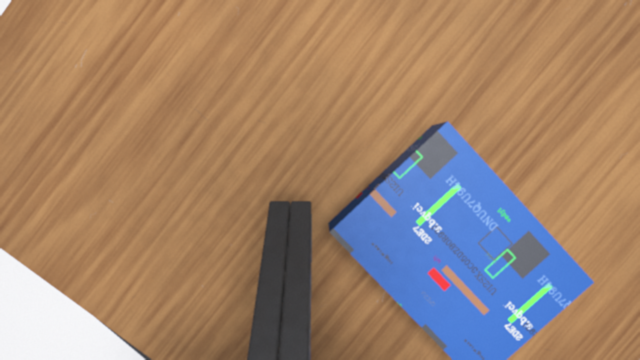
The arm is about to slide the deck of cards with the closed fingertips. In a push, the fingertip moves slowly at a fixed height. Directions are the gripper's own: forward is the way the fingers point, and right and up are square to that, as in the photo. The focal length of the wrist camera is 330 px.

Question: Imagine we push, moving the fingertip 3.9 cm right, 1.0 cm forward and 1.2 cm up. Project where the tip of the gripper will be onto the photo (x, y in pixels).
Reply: (391, 177)

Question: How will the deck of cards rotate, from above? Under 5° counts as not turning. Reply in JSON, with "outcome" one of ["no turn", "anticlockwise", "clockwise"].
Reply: {"outcome": "clockwise"}
